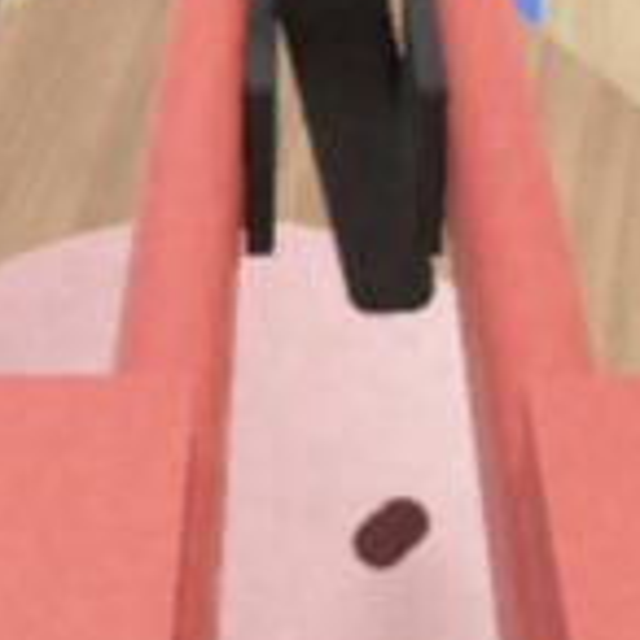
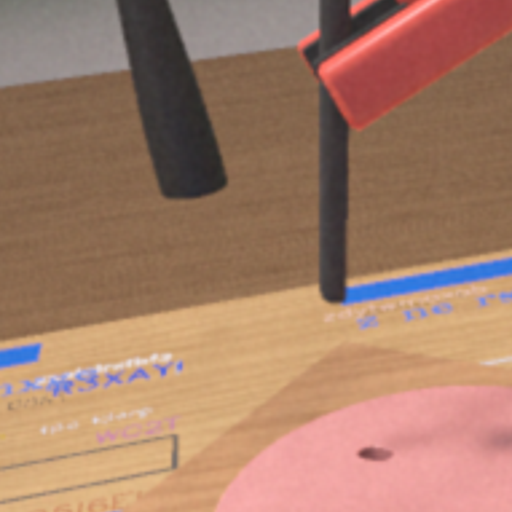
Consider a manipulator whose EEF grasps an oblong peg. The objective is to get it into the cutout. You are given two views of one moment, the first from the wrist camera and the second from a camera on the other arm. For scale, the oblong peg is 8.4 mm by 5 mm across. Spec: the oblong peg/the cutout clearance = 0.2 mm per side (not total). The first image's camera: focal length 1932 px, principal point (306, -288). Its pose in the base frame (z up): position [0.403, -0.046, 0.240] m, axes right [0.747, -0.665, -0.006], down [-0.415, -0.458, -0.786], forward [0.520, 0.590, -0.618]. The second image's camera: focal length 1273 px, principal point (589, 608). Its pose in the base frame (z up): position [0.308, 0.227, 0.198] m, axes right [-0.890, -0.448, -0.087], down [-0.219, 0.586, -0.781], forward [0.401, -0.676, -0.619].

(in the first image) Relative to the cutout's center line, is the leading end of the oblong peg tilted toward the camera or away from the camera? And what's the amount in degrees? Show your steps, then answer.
Leading end at (391, 289)
30 mm back along its center line: (360, 135)
If it were straight, that would be at (398, 73)
The difference has a component of 57.4 px toward the camera
At about 9.44 px/mm, that's 57.4 / 9.44 = 6.1 mm
Its rear end leans asin(6.1 / 30) = 12° that way, so its leading end points away from the camera
Answer: Away, 12°

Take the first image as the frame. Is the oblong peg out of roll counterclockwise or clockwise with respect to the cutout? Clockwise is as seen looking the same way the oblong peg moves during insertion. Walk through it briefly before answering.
Across its leading end, its midline runs from (346, 292) to (436, 286)
Matched to the cutout, that would run from (358, 320) to (423, 259)
So it's rolled about 42° clockwise
Answer: Clockwise

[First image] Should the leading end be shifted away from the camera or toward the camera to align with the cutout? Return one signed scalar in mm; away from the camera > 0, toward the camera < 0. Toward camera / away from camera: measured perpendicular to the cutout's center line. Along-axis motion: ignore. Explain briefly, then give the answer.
The first image: leading end at (391, 289), cutout at (391, 532)
The second image: leading end at (332, 295), cutout at (375, 453)
Let g be the gap along the axis, d the offset away from the first image's camera, and s the offset to the right in the first image
s ≈ -0.9 mm
In the first image it looks 20.8 mm out along the axis: 0.48 g + 0.88 d = 20.8
In the second image it looks 34.3 mm out along the axis: 0.87 g - 0.03 d + 0.5 s = 34.3
Solving: g = 40.0 mm, d = 1.8 mm
Answer: -1.8

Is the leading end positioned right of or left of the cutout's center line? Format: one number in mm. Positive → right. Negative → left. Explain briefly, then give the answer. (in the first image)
Leading end at (391, 289), cutout at (391, 532)
Gap along the axis ≈ 40.1 mm
Pushed straight in, it lands at (383, 516)
Its miss has a component of 8.2 px left
Scale that way ≈ 9.54 px/mm
Offset = 8.2 / 9.54 = 0.9 mm
Answer: -0.9

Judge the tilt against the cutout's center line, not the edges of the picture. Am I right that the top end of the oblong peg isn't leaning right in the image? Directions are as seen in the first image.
Yes
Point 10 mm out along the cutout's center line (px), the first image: (393, 481)
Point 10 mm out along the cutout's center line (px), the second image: (367, 415)
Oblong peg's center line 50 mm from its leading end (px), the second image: (334, 51)
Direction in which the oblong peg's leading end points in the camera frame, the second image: [-0.14, 0.76, 0.64]
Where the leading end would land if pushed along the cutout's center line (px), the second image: (369, 456)

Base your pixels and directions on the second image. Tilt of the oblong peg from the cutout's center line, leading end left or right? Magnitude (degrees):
Left, 12°

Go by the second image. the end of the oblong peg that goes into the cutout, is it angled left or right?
left
